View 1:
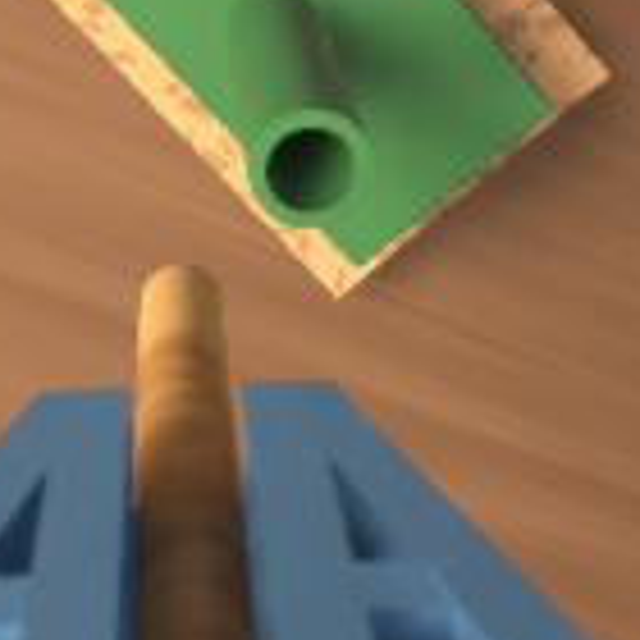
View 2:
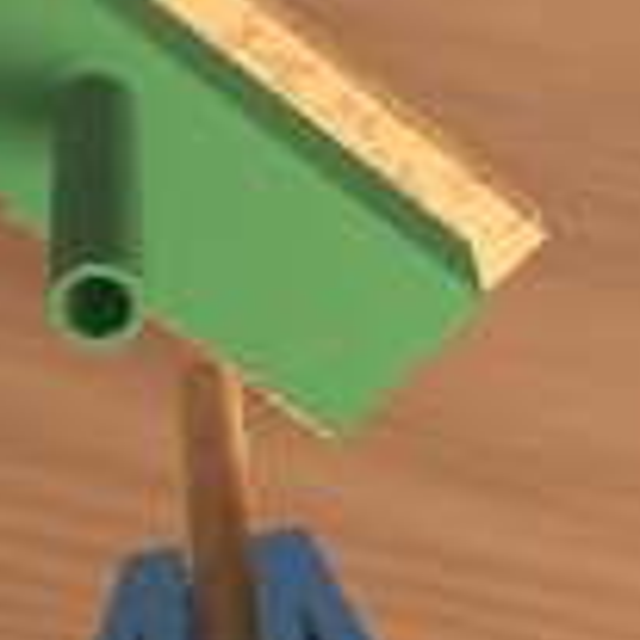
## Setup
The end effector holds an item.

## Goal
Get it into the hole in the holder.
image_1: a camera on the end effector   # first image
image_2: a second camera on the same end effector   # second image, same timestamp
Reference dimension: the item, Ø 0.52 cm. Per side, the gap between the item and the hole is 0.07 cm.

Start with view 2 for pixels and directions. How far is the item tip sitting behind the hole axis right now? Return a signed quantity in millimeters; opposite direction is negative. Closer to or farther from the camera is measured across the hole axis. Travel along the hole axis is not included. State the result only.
-3
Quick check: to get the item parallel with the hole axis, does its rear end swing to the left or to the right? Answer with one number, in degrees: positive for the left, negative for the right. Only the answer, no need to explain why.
0
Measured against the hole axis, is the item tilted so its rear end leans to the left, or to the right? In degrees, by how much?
0°
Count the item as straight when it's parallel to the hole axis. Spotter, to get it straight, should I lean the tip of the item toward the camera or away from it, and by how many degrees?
Away from the camera, 2°
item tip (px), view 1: (181, 302)
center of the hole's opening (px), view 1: (310, 170)
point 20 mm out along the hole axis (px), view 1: (338, 273)
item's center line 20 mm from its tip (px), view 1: (187, 440)
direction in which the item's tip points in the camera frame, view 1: [-0.04, -0.32, 0.95]
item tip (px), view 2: (208, 387)
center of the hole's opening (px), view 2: (98, 307)
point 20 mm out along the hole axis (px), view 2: (99, 424)
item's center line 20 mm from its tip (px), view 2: (221, 529)
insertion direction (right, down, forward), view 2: [-0.05, -0.61, 0.79]
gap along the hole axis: 19 mm
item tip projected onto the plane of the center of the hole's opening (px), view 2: (199, 274)
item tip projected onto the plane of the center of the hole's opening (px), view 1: (177, 197)
